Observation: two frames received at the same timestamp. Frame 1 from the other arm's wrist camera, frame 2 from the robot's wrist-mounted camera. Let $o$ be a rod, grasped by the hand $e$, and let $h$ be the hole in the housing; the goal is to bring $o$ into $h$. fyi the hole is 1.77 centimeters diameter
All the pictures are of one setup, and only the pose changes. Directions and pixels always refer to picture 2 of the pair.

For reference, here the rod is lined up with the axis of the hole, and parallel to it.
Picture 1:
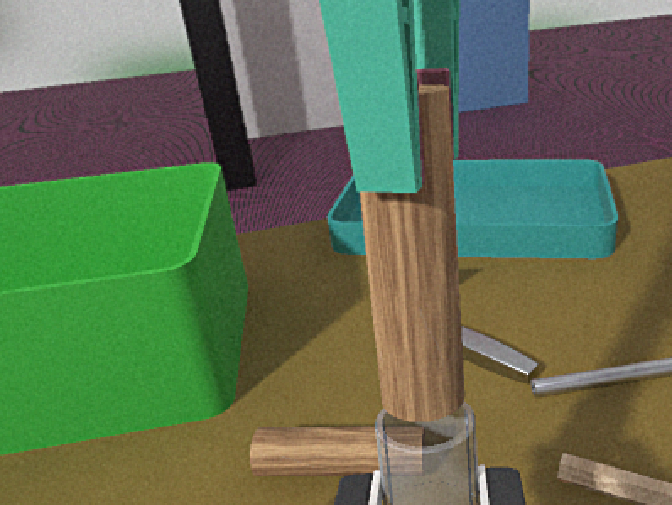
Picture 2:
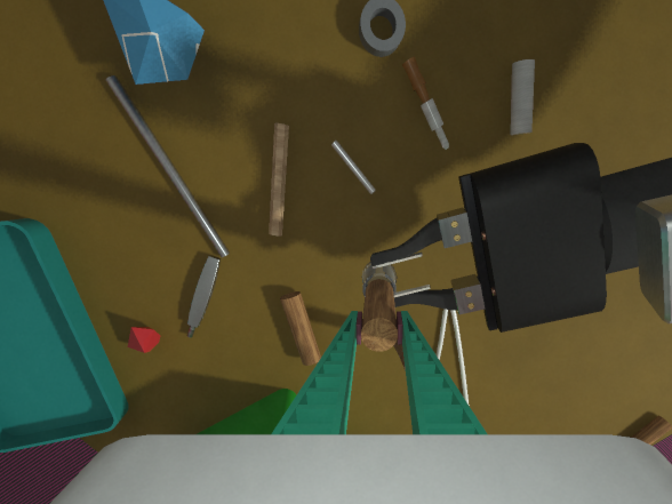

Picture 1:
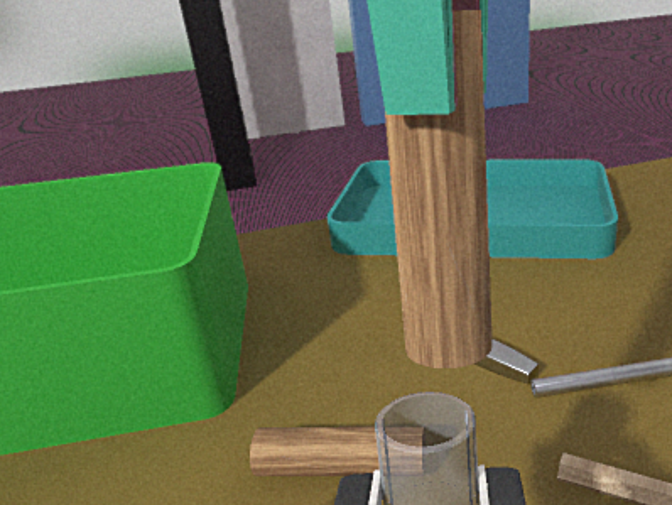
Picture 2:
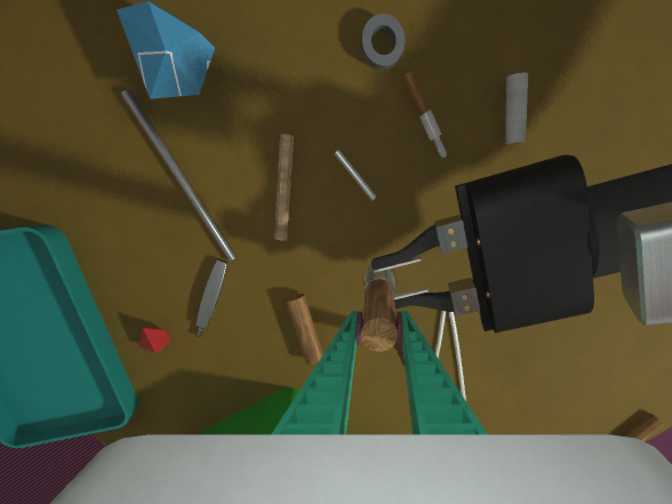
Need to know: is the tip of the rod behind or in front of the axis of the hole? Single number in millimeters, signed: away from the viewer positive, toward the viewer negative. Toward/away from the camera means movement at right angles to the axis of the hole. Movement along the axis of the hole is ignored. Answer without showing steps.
-6

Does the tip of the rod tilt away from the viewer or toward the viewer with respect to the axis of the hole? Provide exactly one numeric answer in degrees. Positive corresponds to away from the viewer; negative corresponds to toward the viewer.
0
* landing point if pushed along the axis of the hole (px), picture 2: (379, 283)
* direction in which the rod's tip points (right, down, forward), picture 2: [0.00, -0.40, 0.92]
